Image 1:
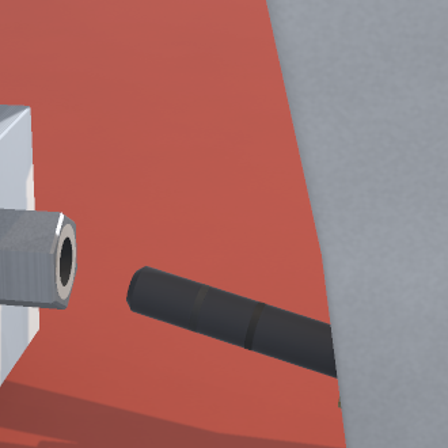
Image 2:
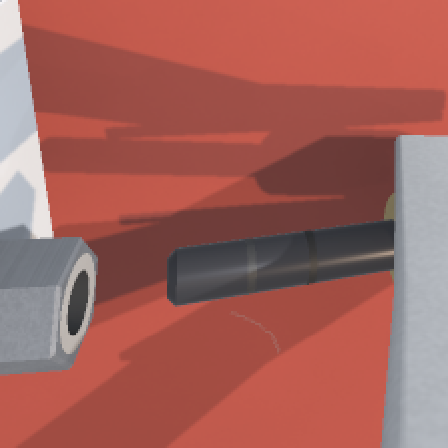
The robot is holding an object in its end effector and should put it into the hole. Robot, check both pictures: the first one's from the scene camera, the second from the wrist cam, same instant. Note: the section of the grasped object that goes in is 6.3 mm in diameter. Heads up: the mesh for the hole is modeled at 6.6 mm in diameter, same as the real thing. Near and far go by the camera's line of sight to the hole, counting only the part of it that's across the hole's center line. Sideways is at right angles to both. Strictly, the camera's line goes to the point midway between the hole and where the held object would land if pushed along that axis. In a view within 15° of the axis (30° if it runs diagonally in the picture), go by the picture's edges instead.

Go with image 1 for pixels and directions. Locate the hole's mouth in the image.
(65, 261)
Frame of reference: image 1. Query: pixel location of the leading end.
(132, 286)
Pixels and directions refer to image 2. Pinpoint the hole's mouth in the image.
(78, 301)
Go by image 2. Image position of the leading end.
(167, 277)
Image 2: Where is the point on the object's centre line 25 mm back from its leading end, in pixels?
(365, 248)
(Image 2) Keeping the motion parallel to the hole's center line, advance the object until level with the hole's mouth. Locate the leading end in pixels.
(86, 282)
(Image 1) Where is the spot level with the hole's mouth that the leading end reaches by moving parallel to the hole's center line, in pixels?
(66, 281)
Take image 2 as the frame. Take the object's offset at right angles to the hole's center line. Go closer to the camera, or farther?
Closer.
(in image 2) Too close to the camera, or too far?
Too far.
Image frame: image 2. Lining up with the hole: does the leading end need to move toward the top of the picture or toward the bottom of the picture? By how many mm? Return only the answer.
down, 2 mm
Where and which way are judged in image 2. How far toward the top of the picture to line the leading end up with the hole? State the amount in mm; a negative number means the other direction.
-2
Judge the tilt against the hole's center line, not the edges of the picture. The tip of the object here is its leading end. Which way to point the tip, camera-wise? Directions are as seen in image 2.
Away from the camera.
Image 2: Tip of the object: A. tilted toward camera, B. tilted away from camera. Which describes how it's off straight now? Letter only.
A
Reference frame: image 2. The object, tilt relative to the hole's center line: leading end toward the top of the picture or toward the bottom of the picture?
down
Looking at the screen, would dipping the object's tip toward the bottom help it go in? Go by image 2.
No
